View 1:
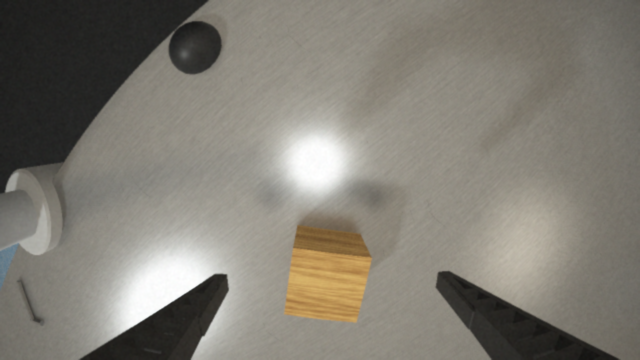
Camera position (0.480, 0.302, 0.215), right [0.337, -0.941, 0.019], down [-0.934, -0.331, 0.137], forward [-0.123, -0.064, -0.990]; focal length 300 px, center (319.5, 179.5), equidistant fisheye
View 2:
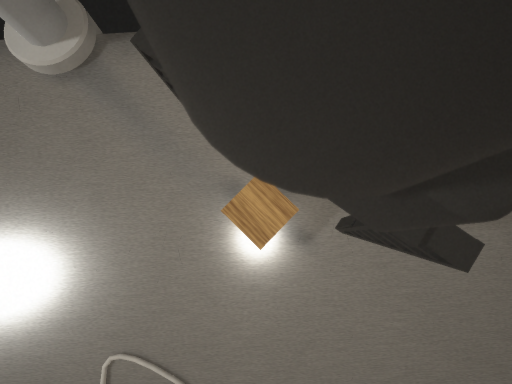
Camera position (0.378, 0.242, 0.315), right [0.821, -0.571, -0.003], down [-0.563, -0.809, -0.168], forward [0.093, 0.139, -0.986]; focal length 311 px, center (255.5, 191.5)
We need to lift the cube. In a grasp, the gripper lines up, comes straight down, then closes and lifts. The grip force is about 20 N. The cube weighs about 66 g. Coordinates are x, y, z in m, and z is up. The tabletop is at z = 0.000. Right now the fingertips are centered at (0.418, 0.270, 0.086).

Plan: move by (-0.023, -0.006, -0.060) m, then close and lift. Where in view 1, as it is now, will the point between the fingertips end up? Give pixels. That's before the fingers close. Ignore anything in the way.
(325, 274)

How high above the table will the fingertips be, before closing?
0.026 m

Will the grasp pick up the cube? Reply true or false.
true

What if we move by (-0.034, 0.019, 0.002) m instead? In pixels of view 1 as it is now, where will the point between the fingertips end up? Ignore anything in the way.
(277, 329)

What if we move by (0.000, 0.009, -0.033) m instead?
(316, 253)
